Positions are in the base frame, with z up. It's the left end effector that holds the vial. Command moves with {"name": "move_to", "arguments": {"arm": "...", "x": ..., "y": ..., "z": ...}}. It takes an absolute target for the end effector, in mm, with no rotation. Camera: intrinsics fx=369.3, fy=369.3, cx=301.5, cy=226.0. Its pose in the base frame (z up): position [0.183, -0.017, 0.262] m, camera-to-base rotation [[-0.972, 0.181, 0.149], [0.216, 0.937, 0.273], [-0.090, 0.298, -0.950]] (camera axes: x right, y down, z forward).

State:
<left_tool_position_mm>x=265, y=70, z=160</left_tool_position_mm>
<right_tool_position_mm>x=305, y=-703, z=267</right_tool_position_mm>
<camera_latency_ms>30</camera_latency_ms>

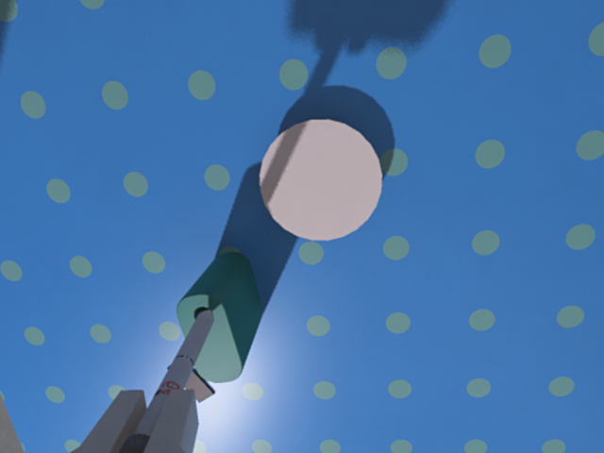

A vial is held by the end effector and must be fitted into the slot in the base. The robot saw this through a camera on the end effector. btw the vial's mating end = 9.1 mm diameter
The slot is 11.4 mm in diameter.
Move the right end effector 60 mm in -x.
{"name": "move_to", "arguments": {"arm": "right", "x": 245, "y": -703, "z": 267}}
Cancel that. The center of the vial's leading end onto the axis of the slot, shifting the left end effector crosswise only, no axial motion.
{"name": "move_to", "arguments": {"arm": "left", "x": 269, "y": 72, "z": 160}}
